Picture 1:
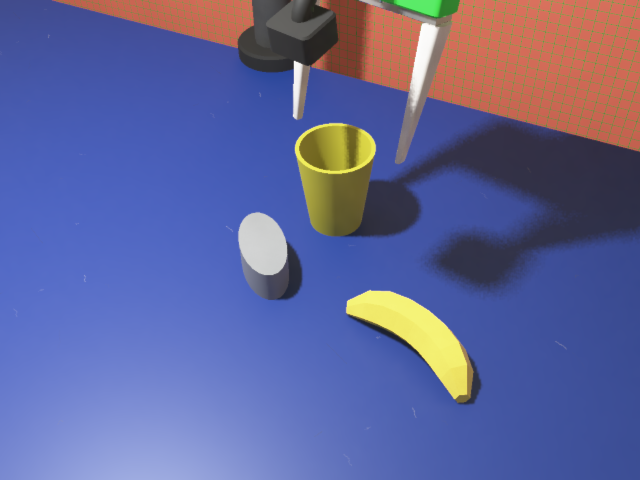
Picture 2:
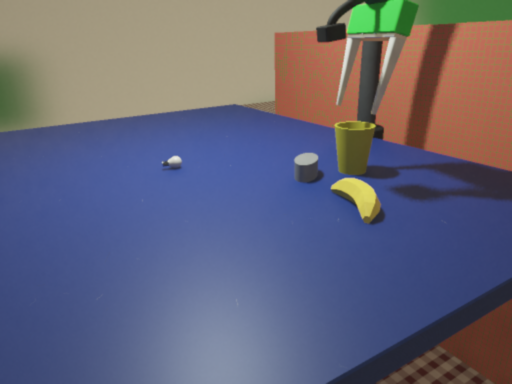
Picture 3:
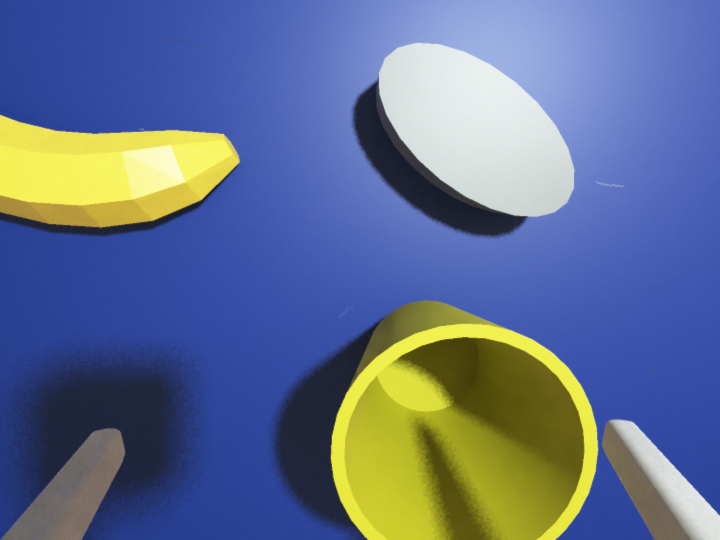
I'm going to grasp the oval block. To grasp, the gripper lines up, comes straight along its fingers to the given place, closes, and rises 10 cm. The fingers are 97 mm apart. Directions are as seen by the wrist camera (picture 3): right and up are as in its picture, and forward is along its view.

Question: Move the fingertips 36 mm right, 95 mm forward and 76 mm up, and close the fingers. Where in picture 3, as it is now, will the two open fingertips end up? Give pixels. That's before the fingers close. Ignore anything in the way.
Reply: (328, 159) and (590, 154)

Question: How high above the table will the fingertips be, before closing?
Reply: 16 mm

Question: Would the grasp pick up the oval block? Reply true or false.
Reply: true

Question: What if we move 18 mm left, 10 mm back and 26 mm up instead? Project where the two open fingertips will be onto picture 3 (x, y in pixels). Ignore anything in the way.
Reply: (0, 320) and (529, 310)

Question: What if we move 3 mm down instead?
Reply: (123, 455) and (603, 447)

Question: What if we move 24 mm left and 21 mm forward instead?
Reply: (62, 415) and (466, 408)

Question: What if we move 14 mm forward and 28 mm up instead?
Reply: (148, 298) and (577, 290)

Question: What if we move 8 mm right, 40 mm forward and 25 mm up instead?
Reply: (212, 306) and (568, 300)

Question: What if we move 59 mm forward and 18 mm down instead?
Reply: (204, 442) and (520, 437)
